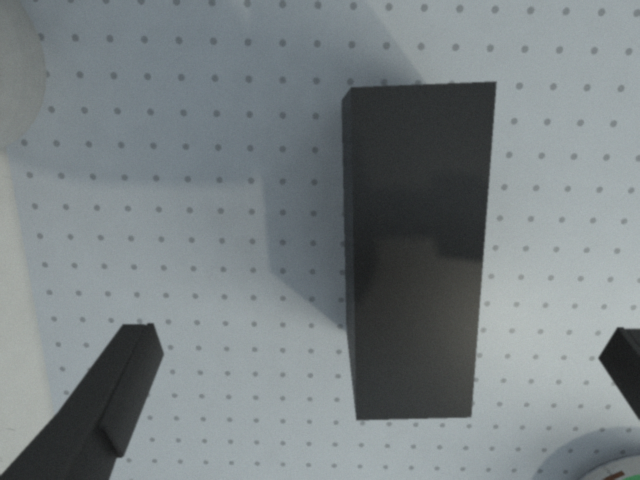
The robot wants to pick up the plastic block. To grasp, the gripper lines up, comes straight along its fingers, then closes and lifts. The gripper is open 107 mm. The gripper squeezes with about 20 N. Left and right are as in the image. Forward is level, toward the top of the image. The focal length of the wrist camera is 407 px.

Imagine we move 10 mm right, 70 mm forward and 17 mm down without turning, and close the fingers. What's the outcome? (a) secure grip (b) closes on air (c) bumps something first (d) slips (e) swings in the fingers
b
